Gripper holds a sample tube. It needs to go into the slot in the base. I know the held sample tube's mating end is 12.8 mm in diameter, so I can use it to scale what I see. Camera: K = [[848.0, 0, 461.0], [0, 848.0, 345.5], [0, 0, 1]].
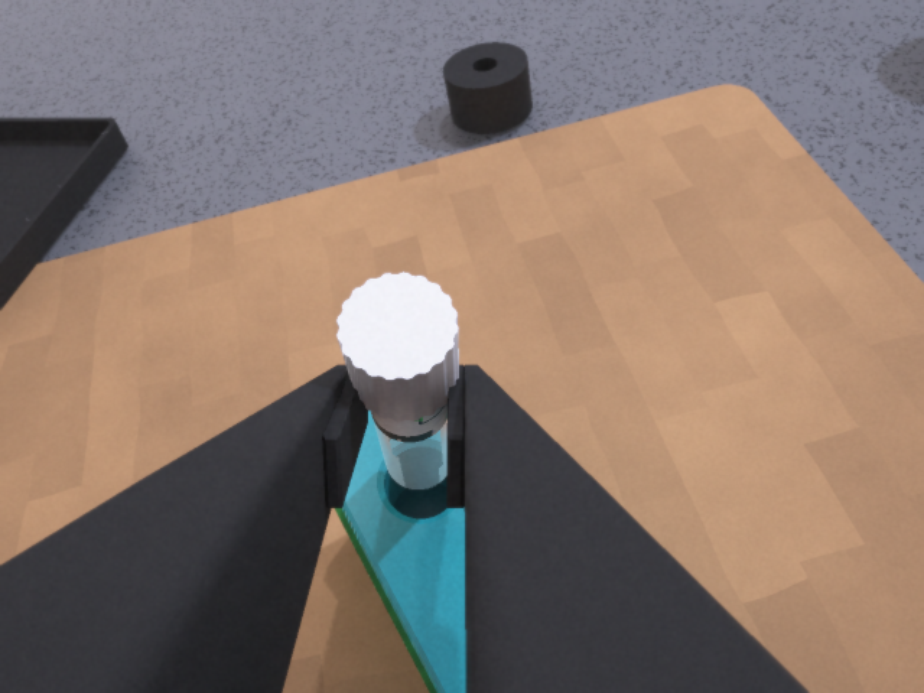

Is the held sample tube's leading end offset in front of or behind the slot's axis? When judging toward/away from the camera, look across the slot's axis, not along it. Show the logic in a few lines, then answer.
Tip at (419, 458), slot at (421, 480)
Gap along the axis ≈ 7.2 mm
Pushed straight in, it lands at (421, 470)
Its miss has a component of 9.4 px away from the viewer
Scale that way ≈ 4.92 px/mm
Offset = 9.4 / 4.92 = 1.9 mm
So: Behind

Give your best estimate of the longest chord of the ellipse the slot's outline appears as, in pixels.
76

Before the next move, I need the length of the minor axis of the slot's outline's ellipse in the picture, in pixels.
72

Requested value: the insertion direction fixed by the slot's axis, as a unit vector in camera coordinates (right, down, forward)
[0.00, 0.45, 0.89]

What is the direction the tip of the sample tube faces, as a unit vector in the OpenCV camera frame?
[0.01, 0.44, 0.90]

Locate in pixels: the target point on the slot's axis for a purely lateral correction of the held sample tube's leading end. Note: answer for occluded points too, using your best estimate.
(419, 468)
